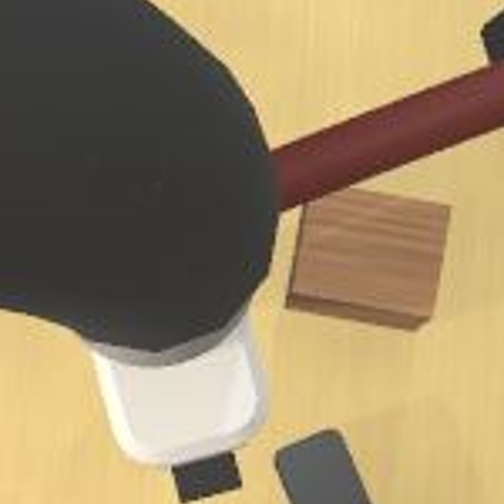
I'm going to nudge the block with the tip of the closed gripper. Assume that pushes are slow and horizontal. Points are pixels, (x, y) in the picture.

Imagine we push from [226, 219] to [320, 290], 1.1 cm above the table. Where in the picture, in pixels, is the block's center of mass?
[364, 259]

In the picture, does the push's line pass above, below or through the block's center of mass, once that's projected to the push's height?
Below it

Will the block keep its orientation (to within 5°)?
No
